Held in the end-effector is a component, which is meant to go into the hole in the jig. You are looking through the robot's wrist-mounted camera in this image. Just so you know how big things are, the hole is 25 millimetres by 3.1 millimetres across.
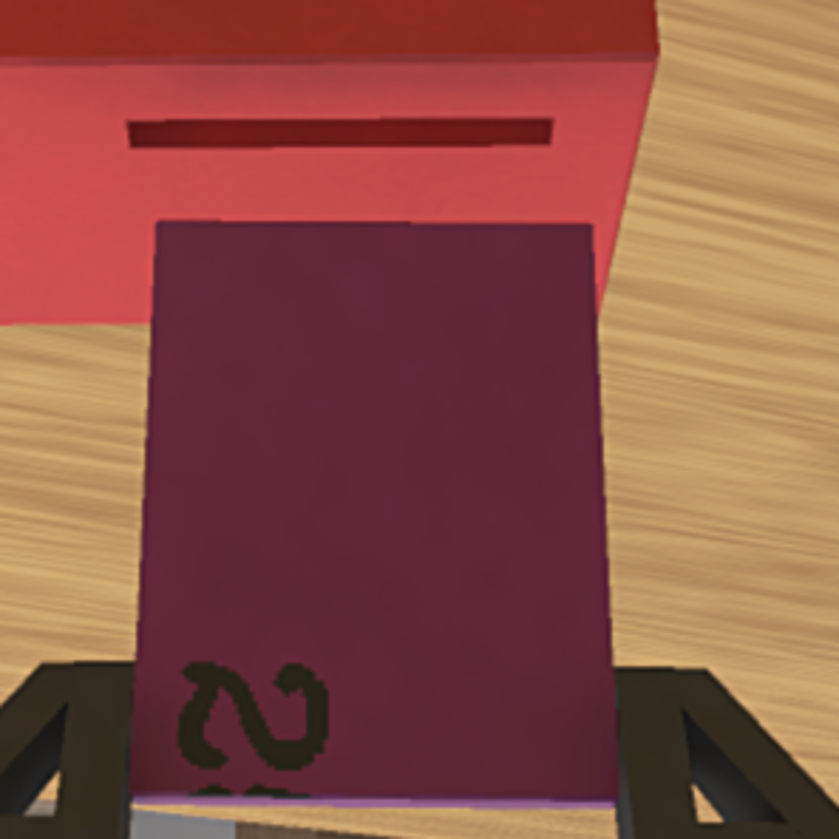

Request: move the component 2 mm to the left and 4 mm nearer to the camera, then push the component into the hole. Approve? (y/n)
No. That move goes the wrong way. Swing the component's rear end 3 degrees nearer to the camera, pivoting on its leading end. Move the component 2 mm to the left and 4 mm further from the camera. Then slide it straight in.
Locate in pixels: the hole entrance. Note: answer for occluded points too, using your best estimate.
[340, 133]
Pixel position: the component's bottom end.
[373, 228]
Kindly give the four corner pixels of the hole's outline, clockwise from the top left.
[125, 120], [555, 117], [550, 146], [129, 149]
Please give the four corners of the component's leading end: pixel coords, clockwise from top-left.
[155, 218], [593, 221], [588, 239], [158, 236]
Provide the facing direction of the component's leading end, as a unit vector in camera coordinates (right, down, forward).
[0.01, -0.91, 0.41]
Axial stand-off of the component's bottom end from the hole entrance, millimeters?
9 mm
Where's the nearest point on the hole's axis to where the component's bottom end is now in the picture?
[341, 262]
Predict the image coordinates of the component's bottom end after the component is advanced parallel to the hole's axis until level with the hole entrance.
[371, 97]
